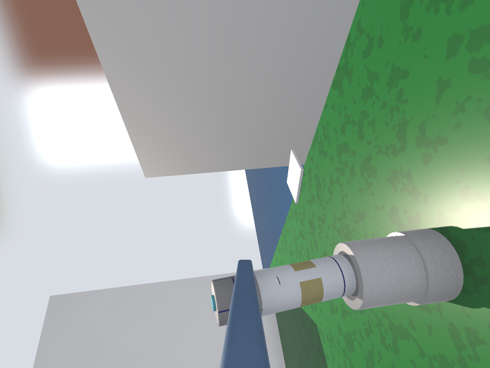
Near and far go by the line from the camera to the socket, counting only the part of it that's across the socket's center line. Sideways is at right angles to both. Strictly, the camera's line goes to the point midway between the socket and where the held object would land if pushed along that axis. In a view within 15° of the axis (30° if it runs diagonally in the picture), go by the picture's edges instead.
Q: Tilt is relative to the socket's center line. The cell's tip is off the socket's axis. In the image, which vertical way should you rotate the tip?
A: Down

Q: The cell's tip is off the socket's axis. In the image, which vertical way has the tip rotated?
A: Up

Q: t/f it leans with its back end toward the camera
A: true

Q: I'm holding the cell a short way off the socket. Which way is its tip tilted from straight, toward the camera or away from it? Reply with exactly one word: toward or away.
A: away
